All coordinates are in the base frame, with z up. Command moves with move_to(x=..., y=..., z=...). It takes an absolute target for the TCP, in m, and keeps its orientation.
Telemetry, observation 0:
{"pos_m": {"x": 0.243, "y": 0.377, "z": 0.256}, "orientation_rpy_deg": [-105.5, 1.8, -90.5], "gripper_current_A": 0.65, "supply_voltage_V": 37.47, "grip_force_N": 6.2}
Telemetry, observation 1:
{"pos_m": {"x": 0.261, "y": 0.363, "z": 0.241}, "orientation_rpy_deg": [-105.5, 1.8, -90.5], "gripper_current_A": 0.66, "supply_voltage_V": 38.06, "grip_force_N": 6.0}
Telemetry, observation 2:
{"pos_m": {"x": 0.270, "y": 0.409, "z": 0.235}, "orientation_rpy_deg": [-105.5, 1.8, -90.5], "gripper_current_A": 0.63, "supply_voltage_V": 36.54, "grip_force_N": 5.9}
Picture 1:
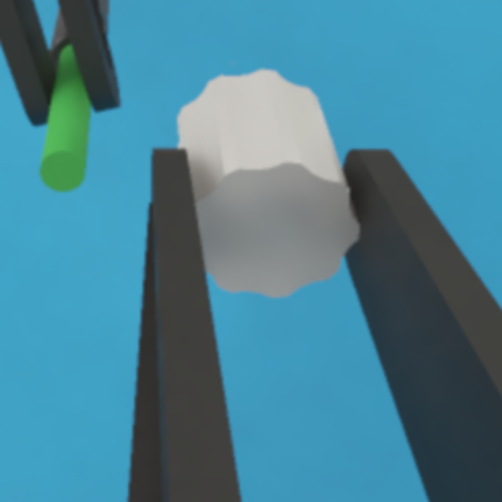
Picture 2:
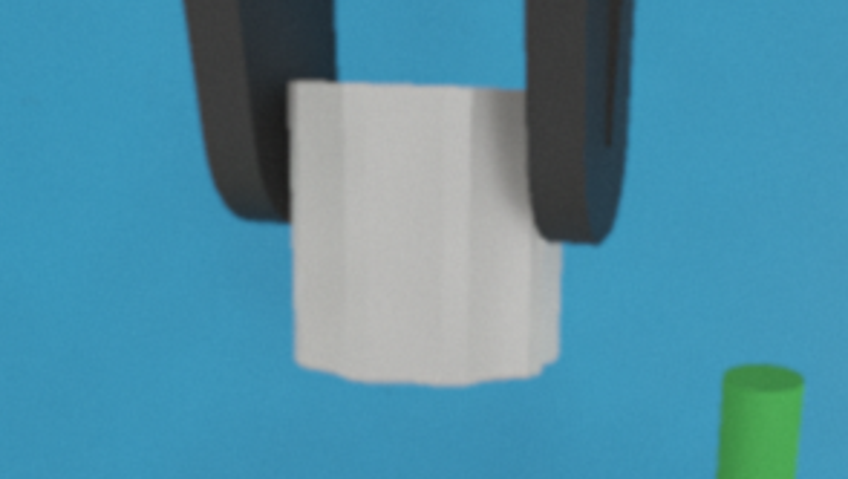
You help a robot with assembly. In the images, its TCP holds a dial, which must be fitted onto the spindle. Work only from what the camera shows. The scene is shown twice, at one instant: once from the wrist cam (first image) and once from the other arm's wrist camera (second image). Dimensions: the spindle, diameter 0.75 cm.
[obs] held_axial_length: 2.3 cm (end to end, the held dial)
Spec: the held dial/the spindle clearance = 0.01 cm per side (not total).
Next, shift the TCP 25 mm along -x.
move_to(x=0.245, y=0.409, z=0.235)
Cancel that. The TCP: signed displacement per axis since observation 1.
{"x": 0.009, "y": 0.046, "z": -0.006}
